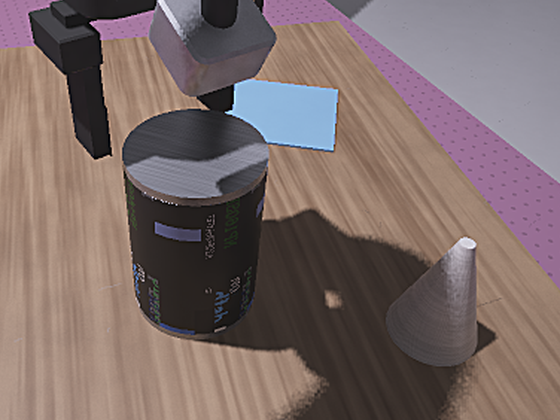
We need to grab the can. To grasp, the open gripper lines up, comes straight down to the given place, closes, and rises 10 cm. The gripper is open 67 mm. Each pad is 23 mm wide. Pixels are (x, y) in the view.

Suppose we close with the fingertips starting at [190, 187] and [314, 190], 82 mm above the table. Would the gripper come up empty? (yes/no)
yes
